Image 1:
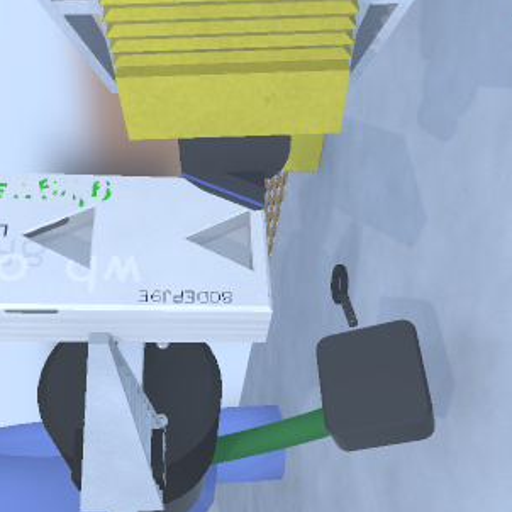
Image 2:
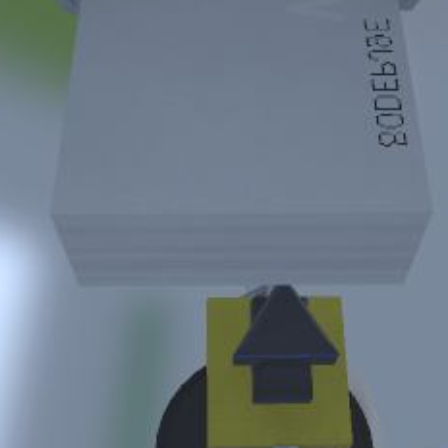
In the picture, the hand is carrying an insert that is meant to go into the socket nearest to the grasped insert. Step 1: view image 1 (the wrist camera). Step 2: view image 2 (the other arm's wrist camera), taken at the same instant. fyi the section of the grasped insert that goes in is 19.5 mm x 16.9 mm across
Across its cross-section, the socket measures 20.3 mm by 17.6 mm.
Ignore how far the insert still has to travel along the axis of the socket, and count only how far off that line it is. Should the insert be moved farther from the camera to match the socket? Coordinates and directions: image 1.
Yes
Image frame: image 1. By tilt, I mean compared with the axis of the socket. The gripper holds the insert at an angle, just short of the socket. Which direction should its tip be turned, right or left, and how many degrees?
Left, 5 degrees
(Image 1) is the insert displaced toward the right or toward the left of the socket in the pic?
toward the right
